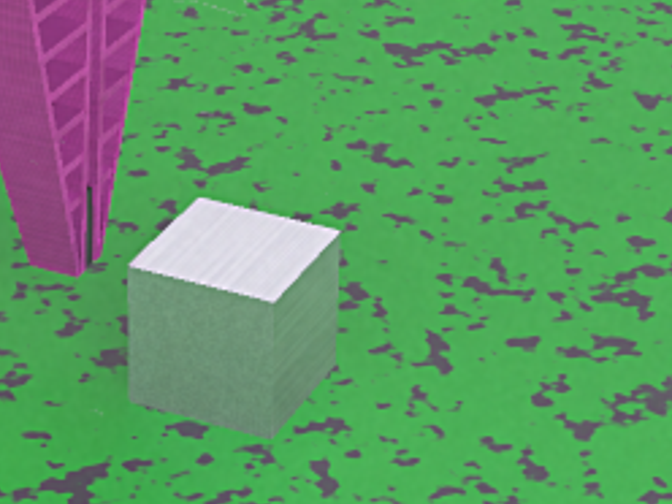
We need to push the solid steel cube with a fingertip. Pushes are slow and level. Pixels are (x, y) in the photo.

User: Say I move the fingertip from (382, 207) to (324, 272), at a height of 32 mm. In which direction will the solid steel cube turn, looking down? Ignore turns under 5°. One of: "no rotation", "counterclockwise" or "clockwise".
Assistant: clockwise
